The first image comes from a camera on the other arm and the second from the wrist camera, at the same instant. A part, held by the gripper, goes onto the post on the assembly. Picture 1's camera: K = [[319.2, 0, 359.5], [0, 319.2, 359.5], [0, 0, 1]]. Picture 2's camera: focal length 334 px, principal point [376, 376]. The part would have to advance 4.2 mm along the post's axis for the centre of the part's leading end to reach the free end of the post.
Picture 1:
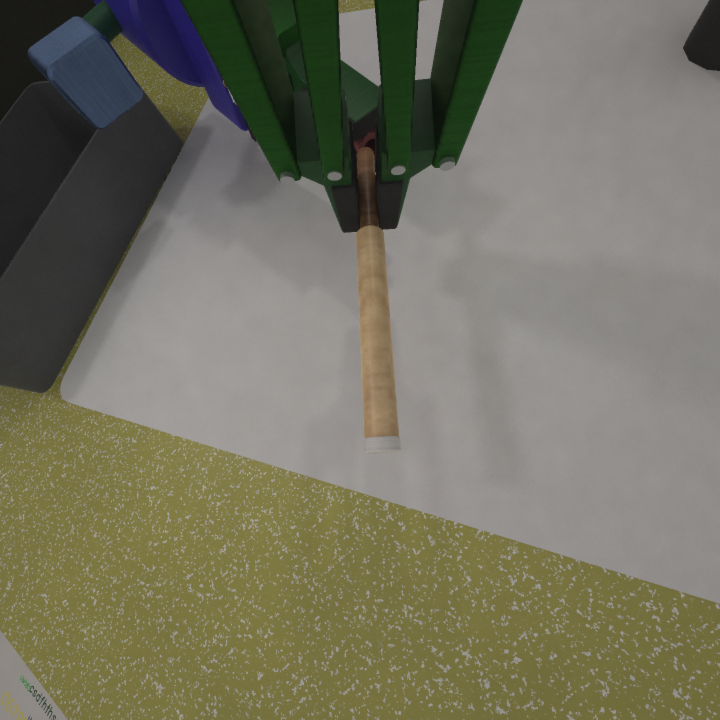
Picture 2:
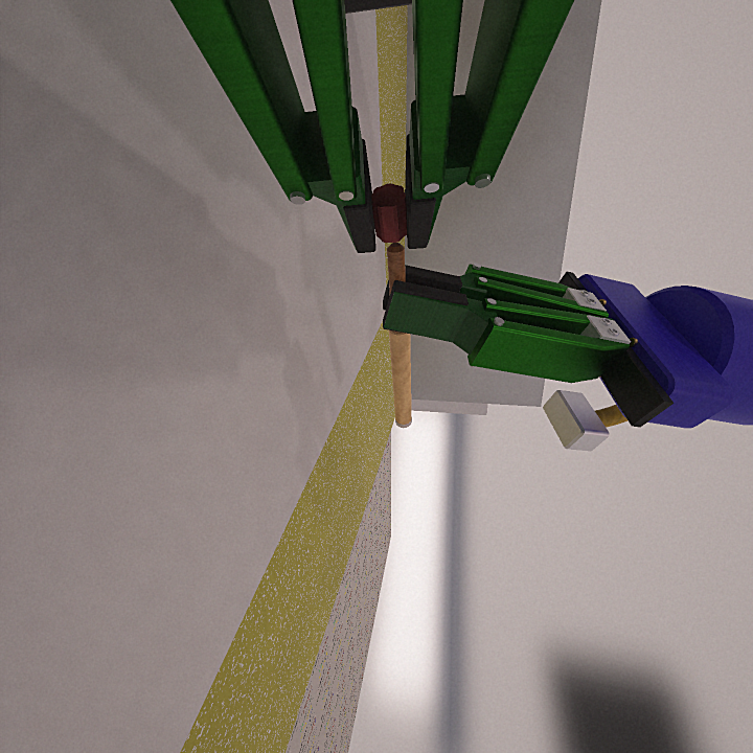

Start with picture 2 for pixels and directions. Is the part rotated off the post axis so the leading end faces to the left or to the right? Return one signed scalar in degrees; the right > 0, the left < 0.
3

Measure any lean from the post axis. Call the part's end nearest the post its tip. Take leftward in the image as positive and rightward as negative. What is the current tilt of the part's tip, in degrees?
-3°

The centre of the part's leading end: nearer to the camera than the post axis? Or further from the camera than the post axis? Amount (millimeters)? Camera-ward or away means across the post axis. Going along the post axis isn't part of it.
Further, 3.6 mm

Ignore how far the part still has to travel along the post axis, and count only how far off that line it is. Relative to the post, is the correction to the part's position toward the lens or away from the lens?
Toward the lens

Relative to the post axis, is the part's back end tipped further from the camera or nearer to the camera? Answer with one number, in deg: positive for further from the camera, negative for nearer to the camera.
-17

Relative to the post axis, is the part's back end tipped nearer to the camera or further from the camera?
Nearer
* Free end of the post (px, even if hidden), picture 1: [365, 152]
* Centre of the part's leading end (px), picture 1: [372, 147]
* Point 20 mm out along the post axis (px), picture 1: [363, 122]
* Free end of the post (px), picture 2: [395, 244]
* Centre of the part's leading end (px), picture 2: [391, 232]
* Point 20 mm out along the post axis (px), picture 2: [393, 197]
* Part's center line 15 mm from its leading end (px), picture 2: [388, 202]
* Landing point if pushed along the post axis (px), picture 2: [392, 241]
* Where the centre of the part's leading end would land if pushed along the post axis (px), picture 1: [372, 153]
